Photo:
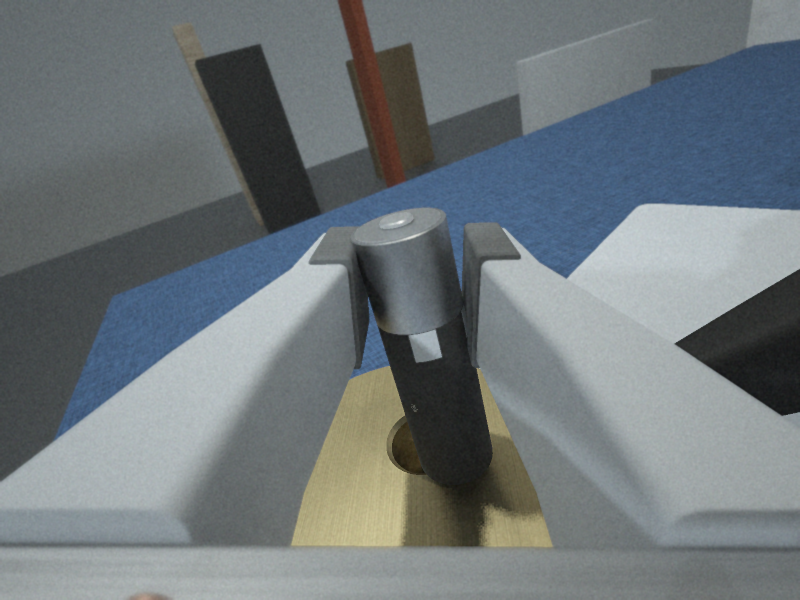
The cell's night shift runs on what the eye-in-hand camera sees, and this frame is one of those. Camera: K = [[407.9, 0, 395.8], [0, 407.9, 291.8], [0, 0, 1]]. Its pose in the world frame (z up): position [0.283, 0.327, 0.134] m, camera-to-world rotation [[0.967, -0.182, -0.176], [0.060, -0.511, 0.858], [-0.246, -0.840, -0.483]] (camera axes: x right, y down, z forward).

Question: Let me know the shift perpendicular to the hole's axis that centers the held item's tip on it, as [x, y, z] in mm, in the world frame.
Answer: [-9.0, 7.3, 0.0]
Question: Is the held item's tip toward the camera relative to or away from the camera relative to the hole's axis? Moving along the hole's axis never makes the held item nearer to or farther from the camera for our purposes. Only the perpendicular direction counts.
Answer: Toward
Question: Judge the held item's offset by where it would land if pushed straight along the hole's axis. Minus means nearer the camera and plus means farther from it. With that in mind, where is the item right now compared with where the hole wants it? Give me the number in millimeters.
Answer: -8.9 mm
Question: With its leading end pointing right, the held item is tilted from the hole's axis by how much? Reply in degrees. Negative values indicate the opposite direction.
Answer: -0.7
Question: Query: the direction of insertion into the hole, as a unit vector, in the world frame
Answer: [0.00, 0.00, -1.00]
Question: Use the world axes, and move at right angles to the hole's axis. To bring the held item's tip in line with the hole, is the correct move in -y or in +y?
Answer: +y
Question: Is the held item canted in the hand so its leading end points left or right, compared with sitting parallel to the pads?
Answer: Right
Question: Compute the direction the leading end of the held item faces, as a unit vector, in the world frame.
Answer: [0.00, -0.06, -1.00]
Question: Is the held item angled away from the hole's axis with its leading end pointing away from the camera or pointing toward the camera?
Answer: Toward
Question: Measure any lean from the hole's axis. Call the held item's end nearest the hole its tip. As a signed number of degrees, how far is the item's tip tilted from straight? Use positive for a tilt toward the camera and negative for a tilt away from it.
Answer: +3.3°
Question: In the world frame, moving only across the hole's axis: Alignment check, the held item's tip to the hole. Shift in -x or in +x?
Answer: -x
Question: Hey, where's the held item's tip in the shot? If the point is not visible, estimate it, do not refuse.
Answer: (455, 453)
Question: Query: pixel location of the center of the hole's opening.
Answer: (425, 438)
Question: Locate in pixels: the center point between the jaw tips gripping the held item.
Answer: (414, 275)
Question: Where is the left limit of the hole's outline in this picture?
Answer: (390, 448)
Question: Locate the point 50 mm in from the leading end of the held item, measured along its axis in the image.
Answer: (417, 304)
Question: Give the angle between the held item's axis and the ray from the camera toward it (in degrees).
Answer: 41.7°
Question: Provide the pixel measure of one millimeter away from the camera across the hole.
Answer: 2.6
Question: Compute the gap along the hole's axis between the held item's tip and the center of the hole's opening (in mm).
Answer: 0.7 mm
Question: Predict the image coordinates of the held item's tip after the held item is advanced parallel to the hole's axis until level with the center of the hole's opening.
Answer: (456, 455)
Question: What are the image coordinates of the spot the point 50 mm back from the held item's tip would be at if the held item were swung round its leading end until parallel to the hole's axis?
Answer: (417, 310)
